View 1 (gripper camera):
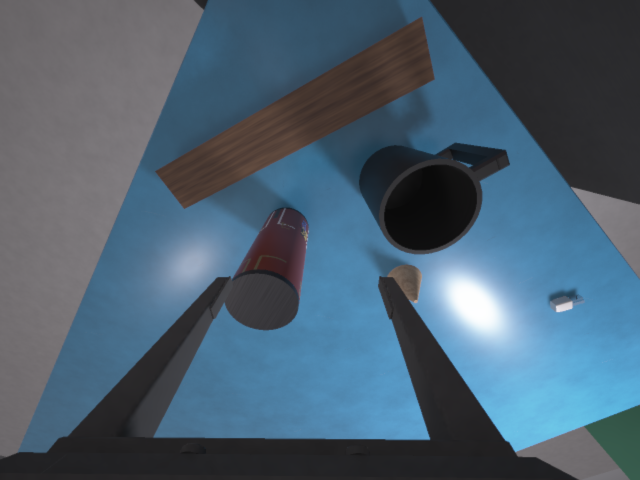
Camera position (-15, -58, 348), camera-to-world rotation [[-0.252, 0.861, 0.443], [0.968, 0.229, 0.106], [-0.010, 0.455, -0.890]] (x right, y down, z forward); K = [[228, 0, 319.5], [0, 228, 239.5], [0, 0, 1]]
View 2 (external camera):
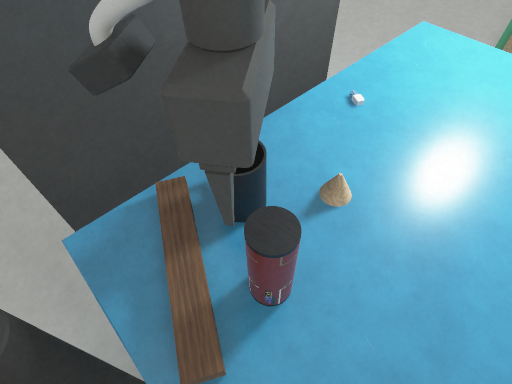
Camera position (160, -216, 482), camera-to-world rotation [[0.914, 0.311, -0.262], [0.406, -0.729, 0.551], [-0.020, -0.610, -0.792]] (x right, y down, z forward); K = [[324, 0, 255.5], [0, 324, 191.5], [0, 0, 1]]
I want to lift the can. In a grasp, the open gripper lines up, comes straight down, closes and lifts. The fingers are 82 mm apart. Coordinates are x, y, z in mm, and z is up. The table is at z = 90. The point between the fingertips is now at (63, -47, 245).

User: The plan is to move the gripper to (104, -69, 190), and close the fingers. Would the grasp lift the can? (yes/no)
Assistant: yes

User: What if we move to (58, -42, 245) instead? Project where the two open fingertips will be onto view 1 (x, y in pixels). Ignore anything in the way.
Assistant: (242, 275) and (391, 275)

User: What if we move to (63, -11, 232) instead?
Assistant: (297, 281) and (428, 280)

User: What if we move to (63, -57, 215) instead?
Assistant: (233, 250) and (355, 250)

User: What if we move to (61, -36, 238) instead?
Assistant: (254, 274) and (394, 274)

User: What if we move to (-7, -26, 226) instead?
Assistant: (297, 160) and (460, 159)

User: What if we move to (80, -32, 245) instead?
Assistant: (255, 308) and (392, 308)

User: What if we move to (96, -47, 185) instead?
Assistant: (253, 267) and (349, 267)

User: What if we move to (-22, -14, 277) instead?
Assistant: (332, 143) and (621, 140)
